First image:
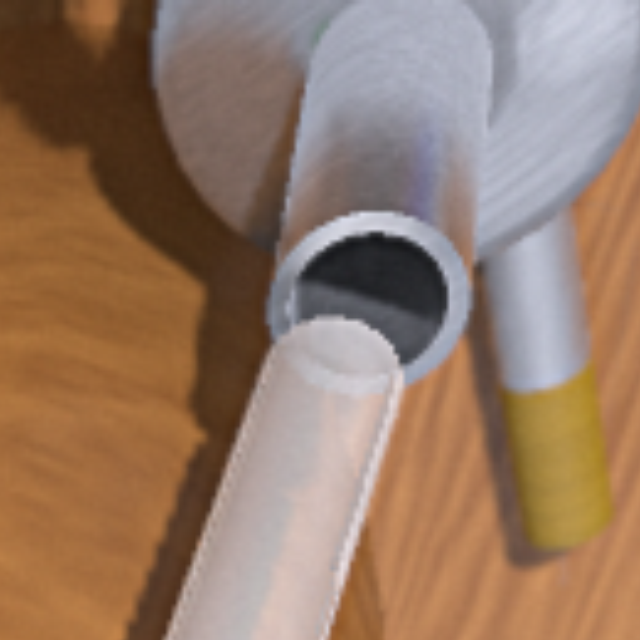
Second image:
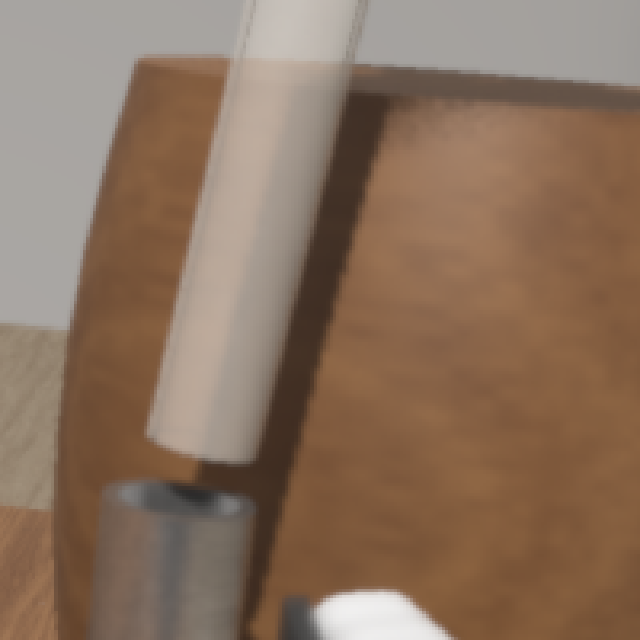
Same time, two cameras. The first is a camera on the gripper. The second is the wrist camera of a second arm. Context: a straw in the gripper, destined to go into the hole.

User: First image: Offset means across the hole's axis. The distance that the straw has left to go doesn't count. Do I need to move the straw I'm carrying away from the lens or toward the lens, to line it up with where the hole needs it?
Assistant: I need to move it toward the lens.

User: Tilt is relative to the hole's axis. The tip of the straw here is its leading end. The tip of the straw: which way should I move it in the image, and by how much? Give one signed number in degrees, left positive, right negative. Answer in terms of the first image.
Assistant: 6.1°

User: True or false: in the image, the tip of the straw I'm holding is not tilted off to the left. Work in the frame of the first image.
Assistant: True

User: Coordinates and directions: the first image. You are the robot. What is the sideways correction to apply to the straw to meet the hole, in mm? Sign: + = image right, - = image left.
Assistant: +1.8 mm
